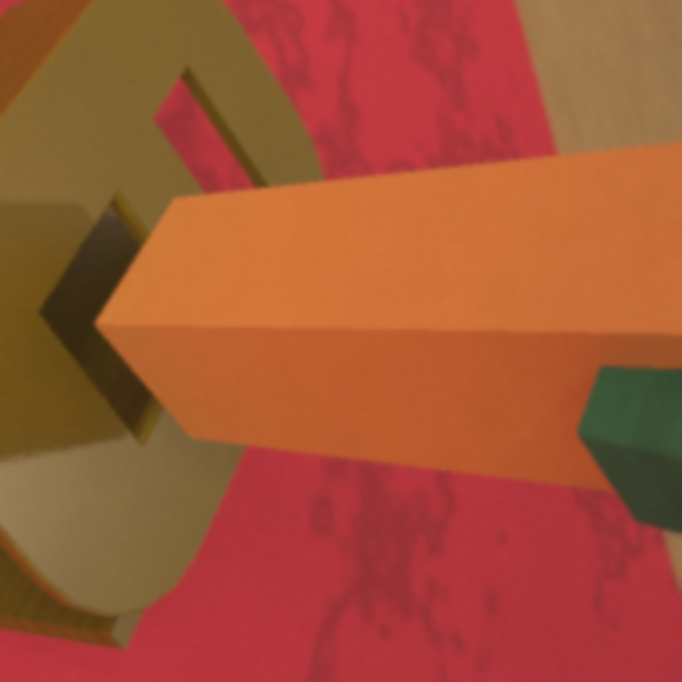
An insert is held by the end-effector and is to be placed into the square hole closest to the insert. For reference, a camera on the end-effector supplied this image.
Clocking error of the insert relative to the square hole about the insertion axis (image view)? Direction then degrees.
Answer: CCW 5 deg
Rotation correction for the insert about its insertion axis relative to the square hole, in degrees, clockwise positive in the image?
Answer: +5
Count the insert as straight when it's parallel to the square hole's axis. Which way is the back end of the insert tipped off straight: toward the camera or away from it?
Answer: The back end is tipped toward the camera.
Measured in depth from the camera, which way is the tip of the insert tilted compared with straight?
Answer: Away from the camera
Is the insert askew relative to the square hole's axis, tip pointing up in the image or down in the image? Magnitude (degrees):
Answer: 6 degrees up
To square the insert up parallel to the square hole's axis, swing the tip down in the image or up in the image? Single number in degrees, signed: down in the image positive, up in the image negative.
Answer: 6
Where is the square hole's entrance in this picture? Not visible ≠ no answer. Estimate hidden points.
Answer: [130, 315]
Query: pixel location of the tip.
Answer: [182, 317]
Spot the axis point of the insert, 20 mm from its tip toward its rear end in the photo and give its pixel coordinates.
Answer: [336, 318]
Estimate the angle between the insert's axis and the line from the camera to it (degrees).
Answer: 48
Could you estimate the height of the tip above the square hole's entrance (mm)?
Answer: 7.5
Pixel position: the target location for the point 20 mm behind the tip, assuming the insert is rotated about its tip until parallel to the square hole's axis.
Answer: [342, 296]
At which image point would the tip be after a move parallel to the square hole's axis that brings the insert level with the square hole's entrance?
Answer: [132, 323]
